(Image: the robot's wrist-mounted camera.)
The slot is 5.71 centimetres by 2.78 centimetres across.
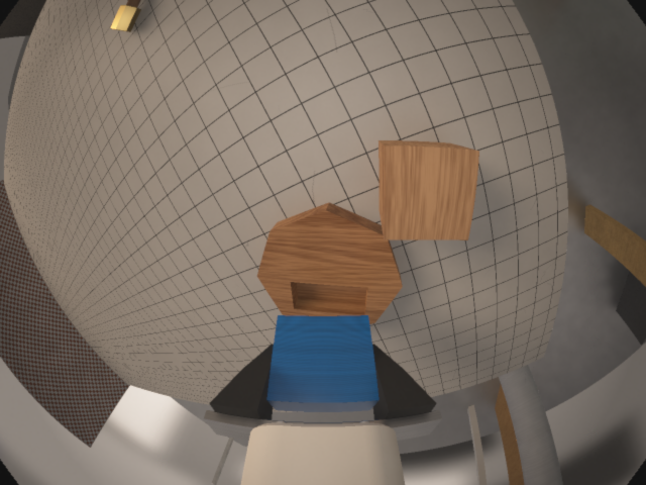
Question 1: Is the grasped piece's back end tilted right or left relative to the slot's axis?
Right
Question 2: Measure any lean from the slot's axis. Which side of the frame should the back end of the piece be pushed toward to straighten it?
Left
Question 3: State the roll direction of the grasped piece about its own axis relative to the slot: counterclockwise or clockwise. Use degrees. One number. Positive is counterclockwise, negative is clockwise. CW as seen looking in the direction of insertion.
-2.2
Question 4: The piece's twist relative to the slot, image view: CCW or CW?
CW
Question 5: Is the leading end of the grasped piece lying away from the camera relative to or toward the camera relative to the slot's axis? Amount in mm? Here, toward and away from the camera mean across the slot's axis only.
1 mm toward
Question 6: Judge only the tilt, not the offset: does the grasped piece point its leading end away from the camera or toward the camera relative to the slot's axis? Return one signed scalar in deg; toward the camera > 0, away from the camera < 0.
10.3
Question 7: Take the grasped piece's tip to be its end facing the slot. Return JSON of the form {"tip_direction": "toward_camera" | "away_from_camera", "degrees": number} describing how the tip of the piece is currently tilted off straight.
{"tip_direction": "toward_camera", "degrees": 10.3}
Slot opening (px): (328, 299)
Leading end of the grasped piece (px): (322, 327)
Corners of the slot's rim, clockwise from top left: (290, 281), (368, 287), (364, 315), (293, 309)
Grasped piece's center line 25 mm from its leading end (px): (322, 361)
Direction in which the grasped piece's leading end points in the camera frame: [0.00, -0.63, 0.78]
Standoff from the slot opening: 30 mm
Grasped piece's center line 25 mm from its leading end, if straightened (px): (316, 357)
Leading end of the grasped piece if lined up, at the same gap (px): (322, 328)
